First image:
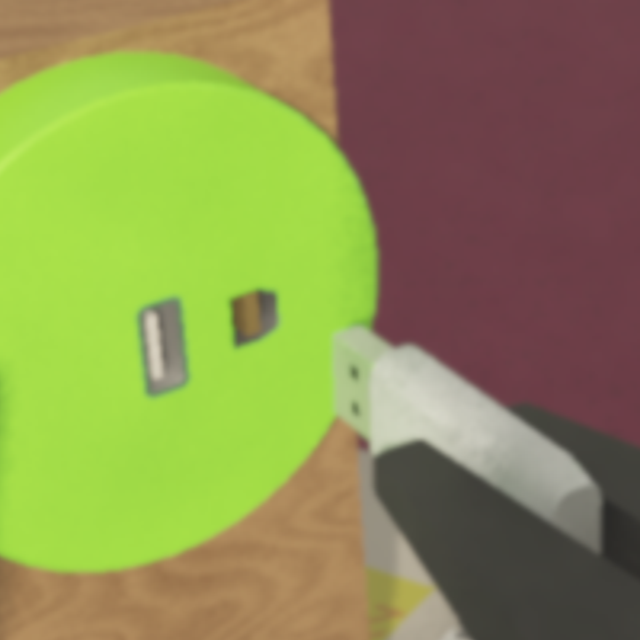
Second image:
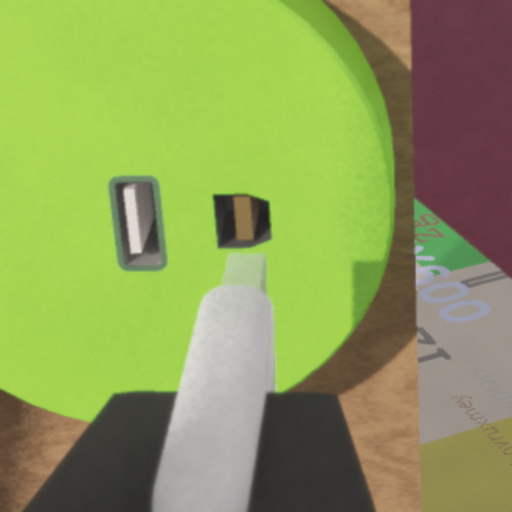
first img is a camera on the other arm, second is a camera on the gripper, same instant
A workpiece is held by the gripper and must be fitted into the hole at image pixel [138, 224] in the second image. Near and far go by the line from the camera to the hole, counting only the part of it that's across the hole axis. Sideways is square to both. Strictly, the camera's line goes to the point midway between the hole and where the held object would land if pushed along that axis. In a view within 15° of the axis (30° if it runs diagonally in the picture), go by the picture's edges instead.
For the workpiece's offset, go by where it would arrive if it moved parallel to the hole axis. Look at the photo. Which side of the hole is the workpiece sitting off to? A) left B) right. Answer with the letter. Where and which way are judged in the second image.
B
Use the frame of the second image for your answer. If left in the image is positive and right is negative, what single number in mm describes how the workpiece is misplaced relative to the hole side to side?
-16 mm
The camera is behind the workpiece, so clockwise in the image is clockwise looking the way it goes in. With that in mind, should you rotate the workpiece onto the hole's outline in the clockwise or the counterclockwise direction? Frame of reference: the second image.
Rotate it in the counterclockwise direction.
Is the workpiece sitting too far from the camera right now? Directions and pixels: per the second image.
No
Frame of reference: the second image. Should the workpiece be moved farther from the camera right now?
Yes
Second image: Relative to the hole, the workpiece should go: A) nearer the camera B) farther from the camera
B
